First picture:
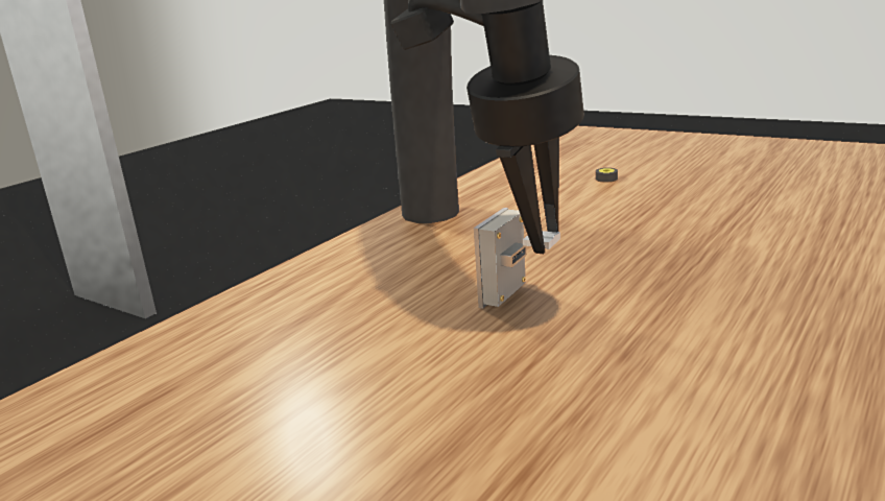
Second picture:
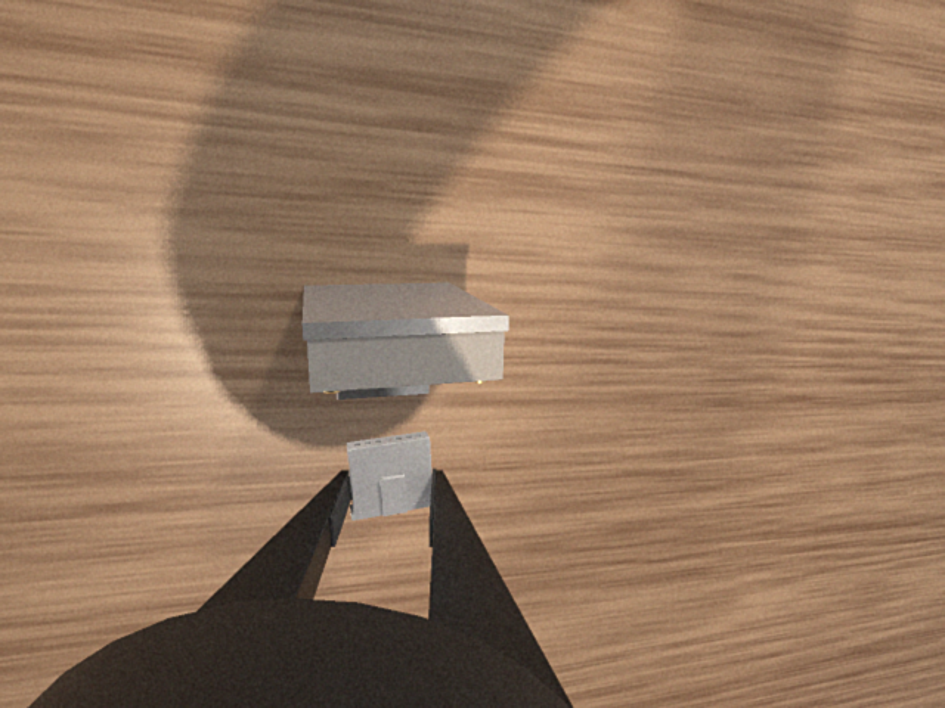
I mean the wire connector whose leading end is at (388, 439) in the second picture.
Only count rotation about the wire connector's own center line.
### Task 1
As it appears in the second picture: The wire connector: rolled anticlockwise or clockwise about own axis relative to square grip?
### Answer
Anticlockwise
